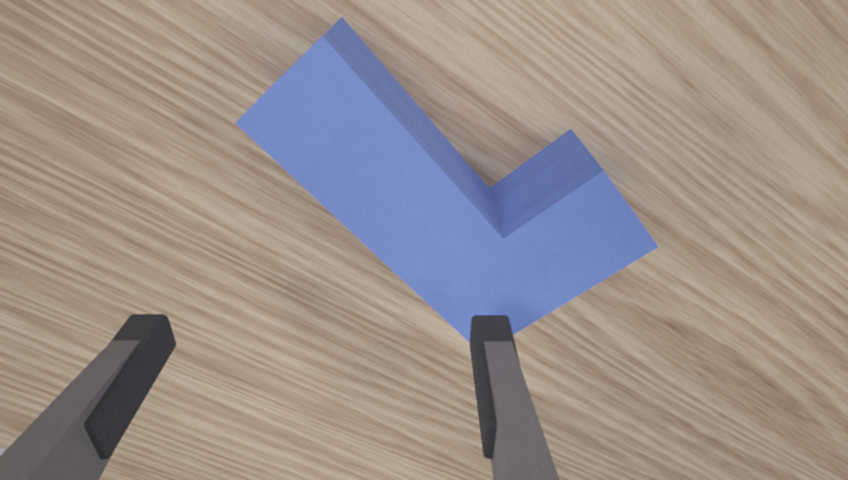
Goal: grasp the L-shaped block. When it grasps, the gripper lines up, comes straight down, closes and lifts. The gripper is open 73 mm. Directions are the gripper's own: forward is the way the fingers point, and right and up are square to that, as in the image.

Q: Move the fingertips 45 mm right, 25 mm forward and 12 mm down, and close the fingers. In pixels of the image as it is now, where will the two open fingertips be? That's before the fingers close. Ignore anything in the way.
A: [367, 303] and [608, 304]

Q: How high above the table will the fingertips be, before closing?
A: 19 mm

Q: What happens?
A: It slips out as the fingers close.

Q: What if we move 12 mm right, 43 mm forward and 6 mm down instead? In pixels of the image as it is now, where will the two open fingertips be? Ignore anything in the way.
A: [270, 255] and [494, 256]

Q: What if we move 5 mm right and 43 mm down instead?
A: [227, 443] and [479, 442]

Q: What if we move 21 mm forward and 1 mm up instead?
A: [203, 277] and [463, 278]

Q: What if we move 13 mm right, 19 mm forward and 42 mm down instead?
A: [270, 391] and [496, 391]

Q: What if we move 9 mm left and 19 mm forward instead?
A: [168, 284] and [431, 285]
